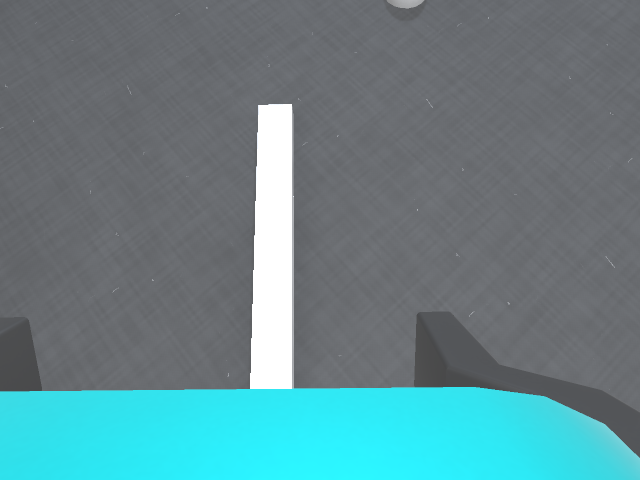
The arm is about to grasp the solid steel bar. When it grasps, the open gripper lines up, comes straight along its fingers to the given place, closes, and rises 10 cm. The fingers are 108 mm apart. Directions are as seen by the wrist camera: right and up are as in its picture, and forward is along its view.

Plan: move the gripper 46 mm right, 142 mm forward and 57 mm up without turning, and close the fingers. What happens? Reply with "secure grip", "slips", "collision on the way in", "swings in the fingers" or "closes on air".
collision on the way in

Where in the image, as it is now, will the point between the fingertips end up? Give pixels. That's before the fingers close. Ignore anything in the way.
(349, 200)
